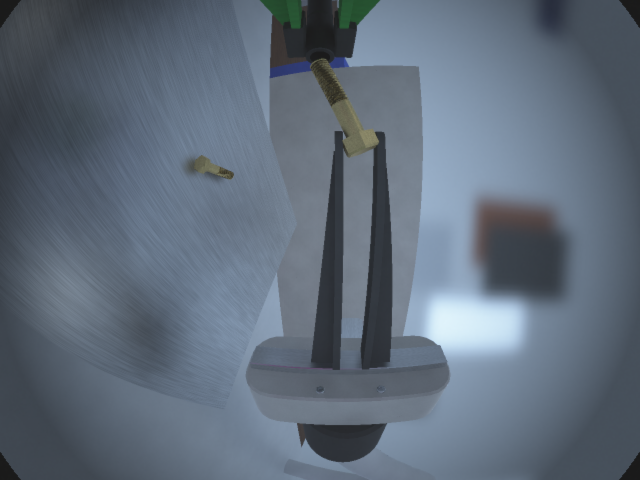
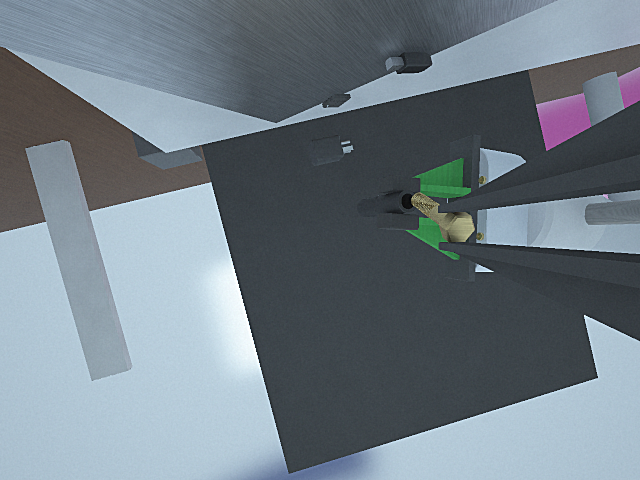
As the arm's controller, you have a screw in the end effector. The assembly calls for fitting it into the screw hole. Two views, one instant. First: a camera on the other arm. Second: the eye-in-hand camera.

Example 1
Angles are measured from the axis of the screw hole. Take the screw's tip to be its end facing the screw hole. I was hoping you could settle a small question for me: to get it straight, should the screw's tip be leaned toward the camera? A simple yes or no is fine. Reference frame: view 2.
Yes
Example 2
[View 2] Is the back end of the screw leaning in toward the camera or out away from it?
toward
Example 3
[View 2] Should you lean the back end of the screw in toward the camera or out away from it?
away
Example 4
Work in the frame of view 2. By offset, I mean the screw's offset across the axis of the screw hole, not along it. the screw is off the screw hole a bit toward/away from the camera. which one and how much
away, 2 mm
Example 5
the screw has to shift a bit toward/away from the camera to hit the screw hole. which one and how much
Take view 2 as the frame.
toward, 2 mm
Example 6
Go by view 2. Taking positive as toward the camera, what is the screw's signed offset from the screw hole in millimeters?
-2 mm
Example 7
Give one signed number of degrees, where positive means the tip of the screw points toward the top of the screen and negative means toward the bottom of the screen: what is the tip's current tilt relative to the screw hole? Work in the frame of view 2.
22
